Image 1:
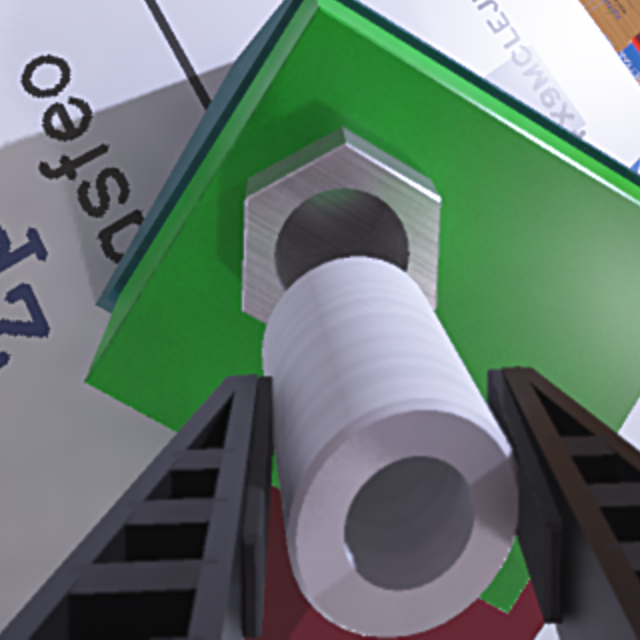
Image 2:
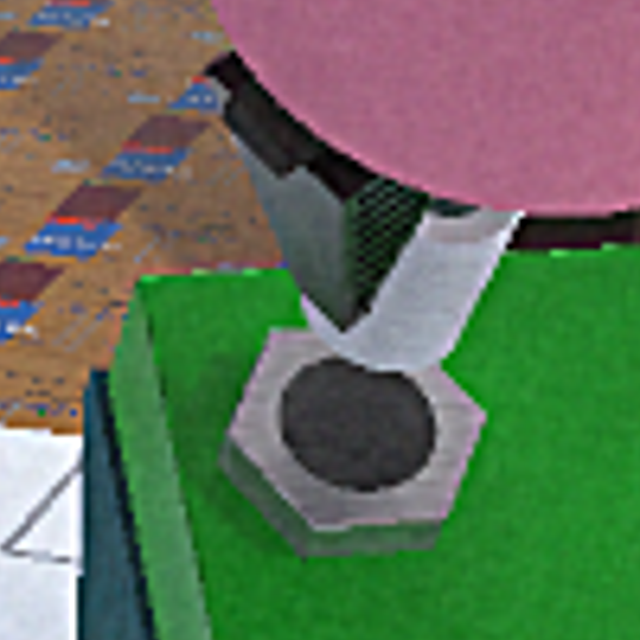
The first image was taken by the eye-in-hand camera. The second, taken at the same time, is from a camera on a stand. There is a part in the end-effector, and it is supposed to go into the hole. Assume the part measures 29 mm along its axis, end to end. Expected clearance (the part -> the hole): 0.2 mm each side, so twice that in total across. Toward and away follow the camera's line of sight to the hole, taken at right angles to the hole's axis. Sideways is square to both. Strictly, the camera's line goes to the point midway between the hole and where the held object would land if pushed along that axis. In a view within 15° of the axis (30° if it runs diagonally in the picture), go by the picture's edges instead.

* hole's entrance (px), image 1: (342, 255)
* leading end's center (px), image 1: (349, 343)
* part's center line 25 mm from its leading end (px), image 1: (399, 491)
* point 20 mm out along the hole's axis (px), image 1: (353, 321)
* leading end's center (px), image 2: (380, 305)
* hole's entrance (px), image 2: (357, 422)
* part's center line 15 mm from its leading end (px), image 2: (412, 241)
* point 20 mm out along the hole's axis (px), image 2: (386, 350)
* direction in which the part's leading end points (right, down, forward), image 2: [-0.15, 0.55, 0.82]
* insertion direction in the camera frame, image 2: [-0.06, 0.50, 0.86]
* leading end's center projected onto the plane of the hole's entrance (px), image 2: (337, 415)
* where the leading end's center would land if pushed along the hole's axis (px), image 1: (334, 240)
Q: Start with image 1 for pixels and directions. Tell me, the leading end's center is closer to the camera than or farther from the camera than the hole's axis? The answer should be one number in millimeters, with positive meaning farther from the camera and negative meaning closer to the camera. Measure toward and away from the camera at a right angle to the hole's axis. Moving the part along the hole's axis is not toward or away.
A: -3
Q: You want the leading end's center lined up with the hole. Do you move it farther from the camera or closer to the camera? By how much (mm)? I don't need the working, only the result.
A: farther, 3 mm
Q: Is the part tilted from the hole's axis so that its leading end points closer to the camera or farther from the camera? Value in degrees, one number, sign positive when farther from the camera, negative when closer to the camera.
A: -1
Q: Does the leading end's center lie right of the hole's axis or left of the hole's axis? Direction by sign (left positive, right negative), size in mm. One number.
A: 1
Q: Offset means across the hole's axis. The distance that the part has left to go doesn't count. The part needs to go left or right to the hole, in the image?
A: Right
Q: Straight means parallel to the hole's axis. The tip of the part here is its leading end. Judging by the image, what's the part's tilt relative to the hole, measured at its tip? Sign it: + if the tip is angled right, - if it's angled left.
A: -6°
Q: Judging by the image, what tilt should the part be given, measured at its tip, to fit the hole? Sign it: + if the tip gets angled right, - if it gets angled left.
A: 6°
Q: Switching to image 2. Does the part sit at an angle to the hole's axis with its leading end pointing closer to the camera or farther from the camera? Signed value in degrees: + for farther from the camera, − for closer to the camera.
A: -6
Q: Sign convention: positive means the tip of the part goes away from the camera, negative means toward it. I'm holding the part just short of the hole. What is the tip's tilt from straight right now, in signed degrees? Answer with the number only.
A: -6
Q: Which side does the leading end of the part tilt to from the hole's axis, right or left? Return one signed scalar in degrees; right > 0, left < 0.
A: -3
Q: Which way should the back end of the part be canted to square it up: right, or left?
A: It should be canted left.
